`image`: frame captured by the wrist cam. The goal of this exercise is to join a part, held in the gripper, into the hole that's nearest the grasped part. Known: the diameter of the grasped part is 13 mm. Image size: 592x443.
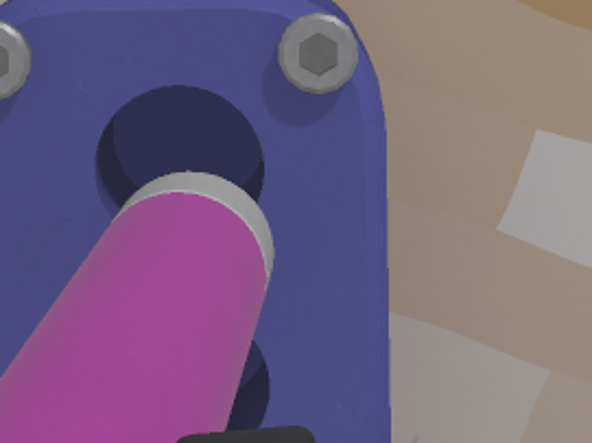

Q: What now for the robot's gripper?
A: Swing the part's rear end 3 degrees right, pivoting on its leading end. Shift the part 1.2 mm left and 5.6 mm up in the image. Then push it straight in.

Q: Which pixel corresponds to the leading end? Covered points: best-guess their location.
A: [192, 250]

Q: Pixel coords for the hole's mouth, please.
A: [179, 169]

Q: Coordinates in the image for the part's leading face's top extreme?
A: [191, 182]

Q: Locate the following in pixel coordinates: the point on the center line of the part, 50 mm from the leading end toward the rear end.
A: [109, 421]

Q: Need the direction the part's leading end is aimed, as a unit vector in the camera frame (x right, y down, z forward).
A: [0.02, -0.19, 0.98]

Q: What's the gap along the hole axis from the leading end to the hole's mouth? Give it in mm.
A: Unclear from nearly end-on: probably 0 to 9 mm. A side view would help.

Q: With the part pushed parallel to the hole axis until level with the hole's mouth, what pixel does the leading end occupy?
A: [195, 237]
